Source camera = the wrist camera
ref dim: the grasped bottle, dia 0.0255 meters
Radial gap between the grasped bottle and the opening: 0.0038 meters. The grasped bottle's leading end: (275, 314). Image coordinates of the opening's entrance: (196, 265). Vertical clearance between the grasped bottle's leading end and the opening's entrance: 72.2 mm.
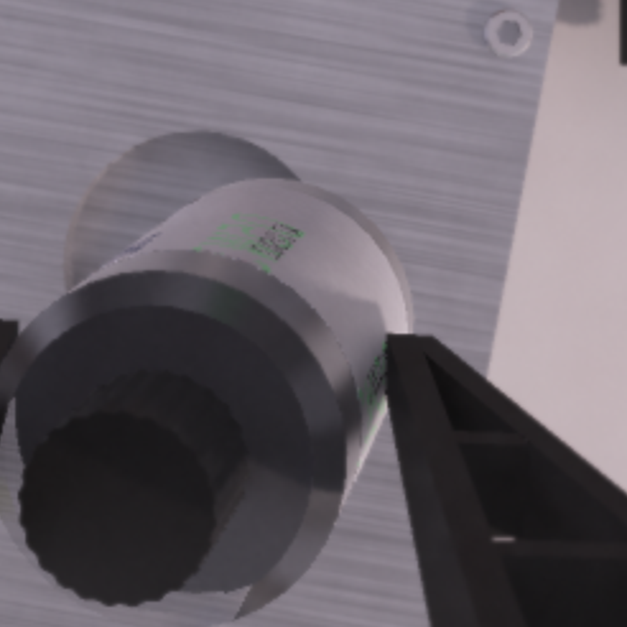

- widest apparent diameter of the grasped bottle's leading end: 236 px
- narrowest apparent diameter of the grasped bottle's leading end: 228 px
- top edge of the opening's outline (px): (196, 131)
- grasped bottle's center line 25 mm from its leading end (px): (226, 374)
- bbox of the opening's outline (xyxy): [63, 131, 329, 397]
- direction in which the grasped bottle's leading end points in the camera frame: [0.20, -0.21, 0.96]
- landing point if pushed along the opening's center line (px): (257, 270)
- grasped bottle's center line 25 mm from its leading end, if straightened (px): (284, 338)

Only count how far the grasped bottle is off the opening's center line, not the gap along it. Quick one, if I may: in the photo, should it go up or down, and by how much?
Up, 0.7 mm

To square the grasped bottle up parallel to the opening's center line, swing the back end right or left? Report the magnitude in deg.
11° right

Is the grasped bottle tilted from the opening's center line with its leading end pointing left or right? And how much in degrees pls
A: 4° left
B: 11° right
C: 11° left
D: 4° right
B

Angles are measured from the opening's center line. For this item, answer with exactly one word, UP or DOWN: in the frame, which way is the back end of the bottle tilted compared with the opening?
DOWN

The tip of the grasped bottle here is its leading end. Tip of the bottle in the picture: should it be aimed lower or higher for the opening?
lower
